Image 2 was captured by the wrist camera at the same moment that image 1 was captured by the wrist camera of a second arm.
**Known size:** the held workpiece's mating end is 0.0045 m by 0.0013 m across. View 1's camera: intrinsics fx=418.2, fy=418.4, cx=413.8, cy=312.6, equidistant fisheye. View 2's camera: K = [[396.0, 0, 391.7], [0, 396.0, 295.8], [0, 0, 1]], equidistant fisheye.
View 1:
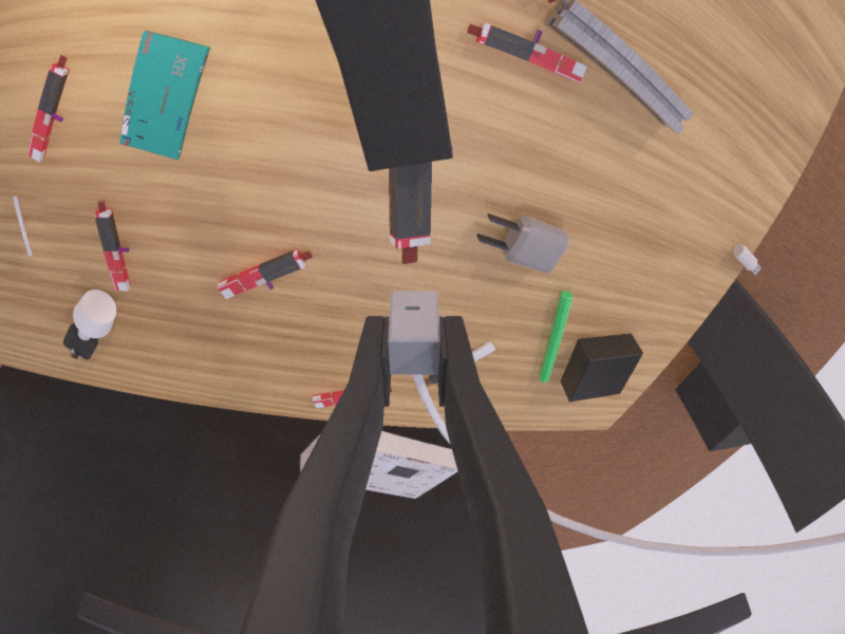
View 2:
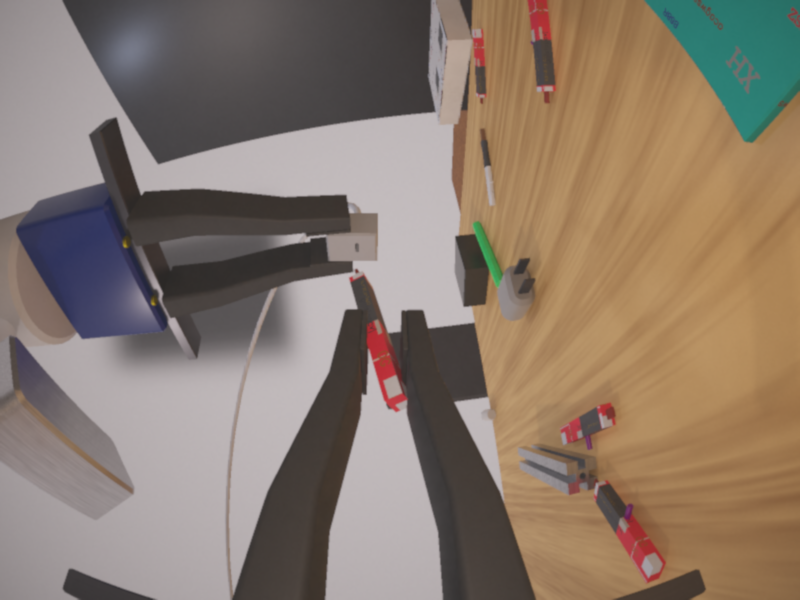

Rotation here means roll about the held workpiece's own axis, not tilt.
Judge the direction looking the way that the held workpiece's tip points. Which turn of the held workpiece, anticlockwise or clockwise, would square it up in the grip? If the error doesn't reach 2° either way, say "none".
clockwise
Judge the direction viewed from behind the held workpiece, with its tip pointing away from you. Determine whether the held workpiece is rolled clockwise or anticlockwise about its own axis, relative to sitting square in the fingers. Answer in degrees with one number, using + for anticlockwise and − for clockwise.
23.2
